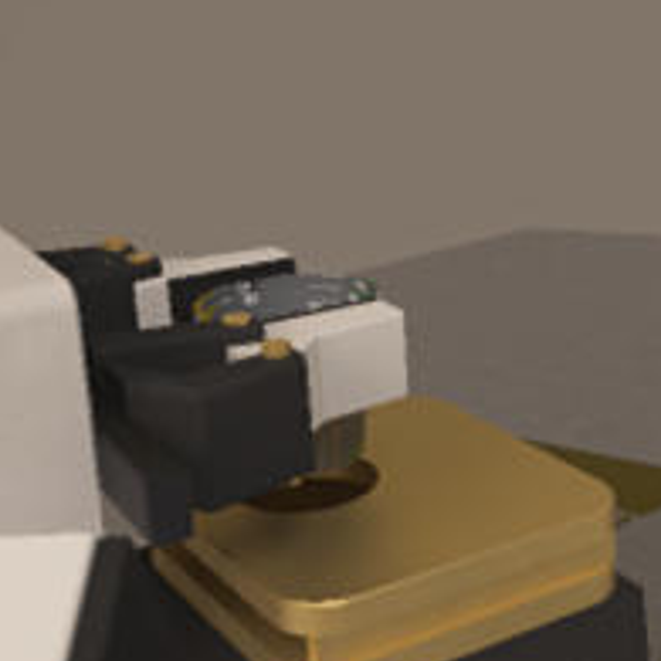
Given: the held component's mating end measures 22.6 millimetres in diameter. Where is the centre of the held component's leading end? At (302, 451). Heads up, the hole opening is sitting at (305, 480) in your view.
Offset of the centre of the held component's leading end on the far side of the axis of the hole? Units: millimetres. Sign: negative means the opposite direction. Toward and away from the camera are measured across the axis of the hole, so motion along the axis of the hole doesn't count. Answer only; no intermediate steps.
0
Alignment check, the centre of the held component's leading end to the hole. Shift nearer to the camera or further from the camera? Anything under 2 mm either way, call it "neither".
neither
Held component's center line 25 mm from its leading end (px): (291, 320)
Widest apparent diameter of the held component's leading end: 126 px
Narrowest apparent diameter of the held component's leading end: 48 px
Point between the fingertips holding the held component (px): (335, 316)
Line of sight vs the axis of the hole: 66°
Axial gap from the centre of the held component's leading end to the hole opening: 6 mm
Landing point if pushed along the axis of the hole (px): (304, 480)
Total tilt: 0°
